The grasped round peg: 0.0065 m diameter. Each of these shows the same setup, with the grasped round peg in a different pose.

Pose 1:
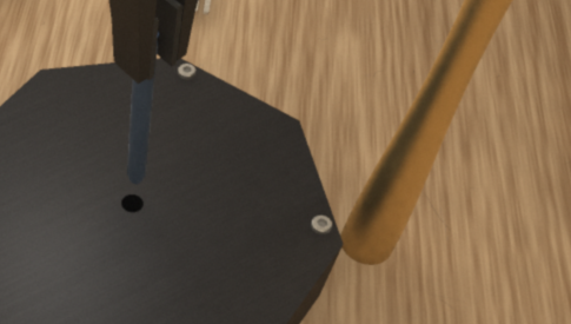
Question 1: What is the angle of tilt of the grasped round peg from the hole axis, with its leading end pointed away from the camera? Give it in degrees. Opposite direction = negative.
0.0

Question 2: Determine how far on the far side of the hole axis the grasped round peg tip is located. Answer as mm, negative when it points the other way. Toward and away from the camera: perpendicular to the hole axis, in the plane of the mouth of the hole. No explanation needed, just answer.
+4

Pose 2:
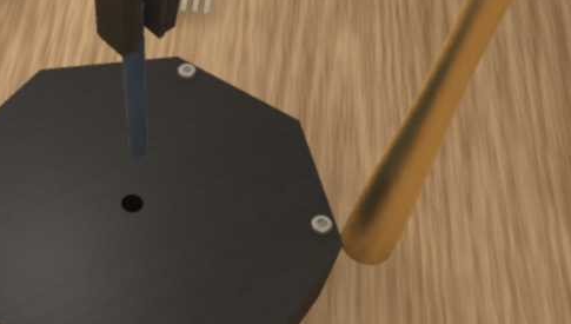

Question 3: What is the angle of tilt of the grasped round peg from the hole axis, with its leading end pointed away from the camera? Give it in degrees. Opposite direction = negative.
+3.9

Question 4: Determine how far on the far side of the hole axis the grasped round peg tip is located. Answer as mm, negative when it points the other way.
+5

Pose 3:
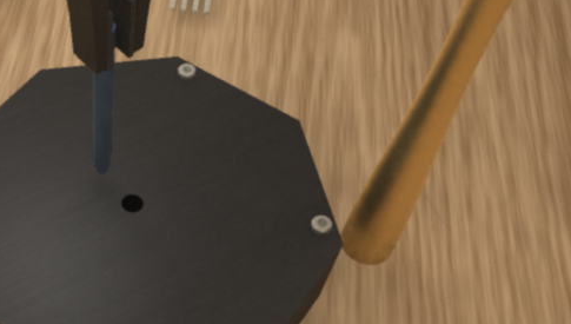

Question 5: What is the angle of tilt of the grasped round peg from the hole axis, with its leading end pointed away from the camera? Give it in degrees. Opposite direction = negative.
0.0

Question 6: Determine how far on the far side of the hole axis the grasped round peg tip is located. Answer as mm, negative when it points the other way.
+12

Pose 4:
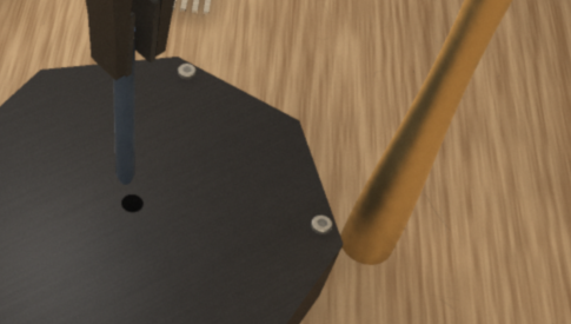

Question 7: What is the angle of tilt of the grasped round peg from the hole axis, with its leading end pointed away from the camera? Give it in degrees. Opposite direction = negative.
-0.6

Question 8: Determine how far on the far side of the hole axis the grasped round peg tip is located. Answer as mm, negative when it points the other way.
+1
